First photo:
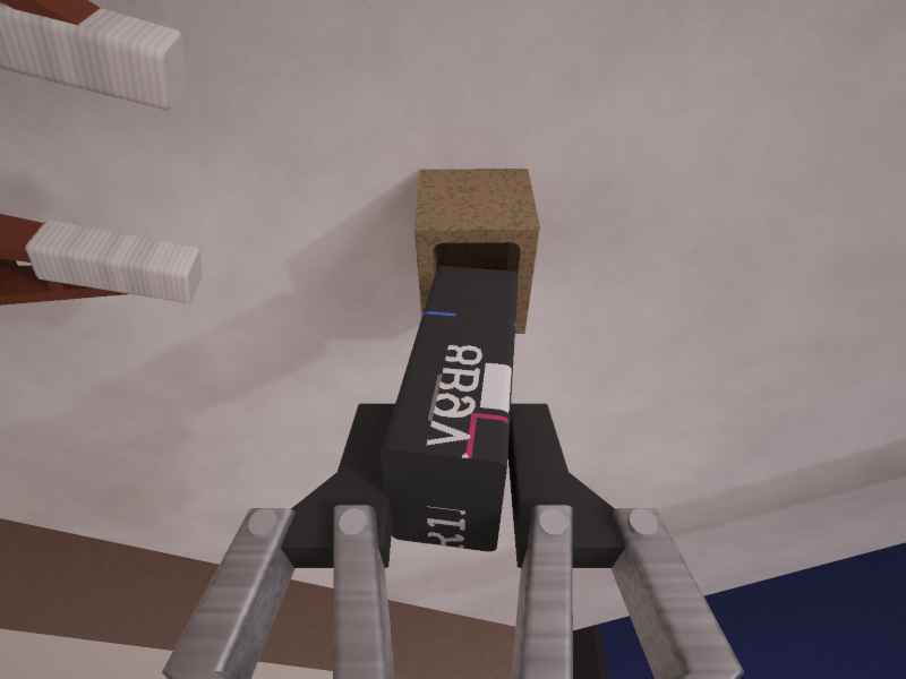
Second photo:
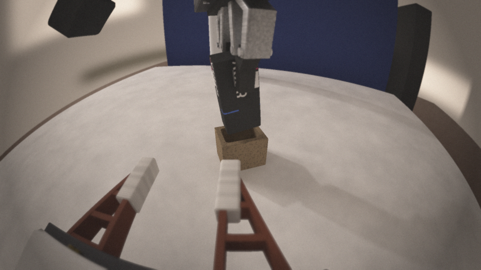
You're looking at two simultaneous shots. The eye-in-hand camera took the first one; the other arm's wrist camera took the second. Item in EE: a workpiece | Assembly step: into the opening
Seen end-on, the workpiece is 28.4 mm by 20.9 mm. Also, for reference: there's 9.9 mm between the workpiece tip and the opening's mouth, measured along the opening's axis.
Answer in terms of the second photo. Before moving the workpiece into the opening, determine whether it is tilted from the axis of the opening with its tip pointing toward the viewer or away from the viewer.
away

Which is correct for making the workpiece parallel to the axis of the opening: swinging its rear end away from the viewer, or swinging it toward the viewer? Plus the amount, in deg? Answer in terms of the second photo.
10 degrees away

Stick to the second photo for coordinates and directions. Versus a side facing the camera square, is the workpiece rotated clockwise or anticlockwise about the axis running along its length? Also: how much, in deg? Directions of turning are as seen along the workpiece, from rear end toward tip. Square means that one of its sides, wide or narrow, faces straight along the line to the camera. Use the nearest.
13 degrees anticlockwise

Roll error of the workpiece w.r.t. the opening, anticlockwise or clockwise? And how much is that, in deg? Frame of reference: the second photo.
1 degree clockwise
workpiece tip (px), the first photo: (475, 314)
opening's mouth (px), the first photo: (475, 287)
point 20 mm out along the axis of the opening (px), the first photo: (477, 339)
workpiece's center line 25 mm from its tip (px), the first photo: (464, 378)
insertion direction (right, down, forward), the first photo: [0.00, -0.73, 0.68]
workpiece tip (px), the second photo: (241, 122)
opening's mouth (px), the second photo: (240, 132)
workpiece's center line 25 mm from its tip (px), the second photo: (237, 96)
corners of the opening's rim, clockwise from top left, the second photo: (219, 128), (251, 123), (261, 136), (226, 143)
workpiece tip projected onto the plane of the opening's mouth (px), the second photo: (241, 132)
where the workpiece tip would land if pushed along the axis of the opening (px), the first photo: (474, 289)

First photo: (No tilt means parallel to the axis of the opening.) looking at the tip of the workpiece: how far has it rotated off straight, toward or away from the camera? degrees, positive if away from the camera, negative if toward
+9°

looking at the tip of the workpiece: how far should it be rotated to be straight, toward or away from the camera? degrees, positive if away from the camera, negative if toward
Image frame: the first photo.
-9°
